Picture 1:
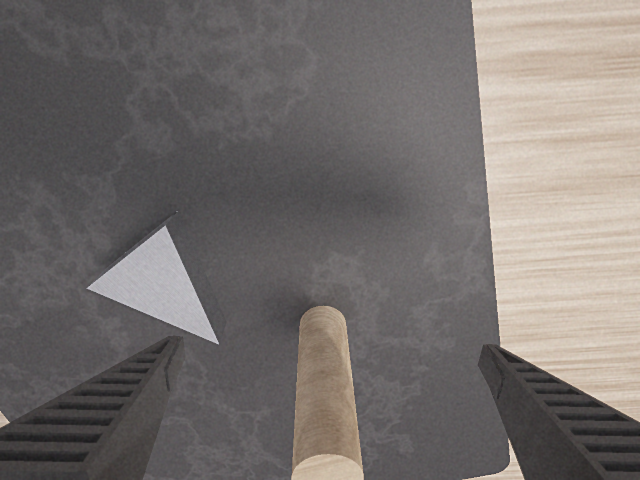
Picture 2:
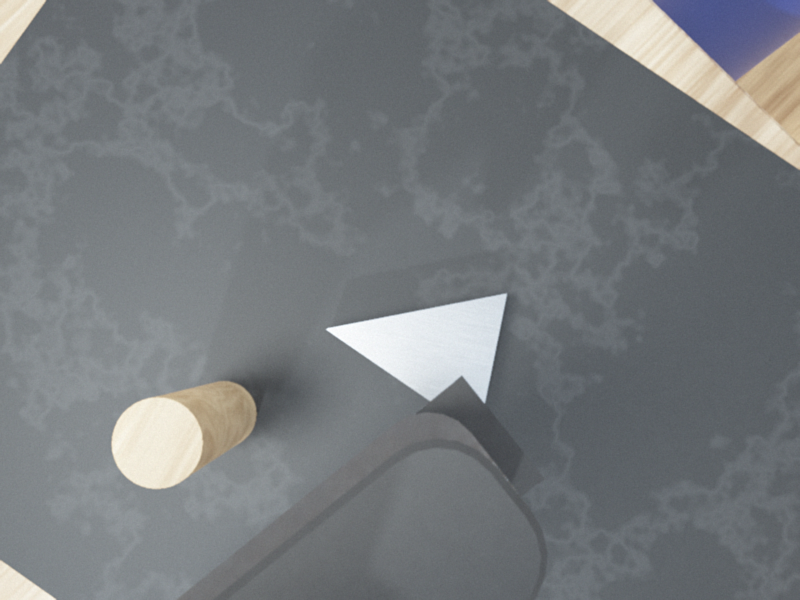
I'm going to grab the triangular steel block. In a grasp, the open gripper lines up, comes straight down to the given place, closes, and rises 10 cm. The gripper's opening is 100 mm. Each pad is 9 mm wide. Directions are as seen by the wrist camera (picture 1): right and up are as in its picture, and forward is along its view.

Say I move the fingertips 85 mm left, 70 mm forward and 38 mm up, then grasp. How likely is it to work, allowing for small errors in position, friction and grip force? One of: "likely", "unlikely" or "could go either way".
could go either way
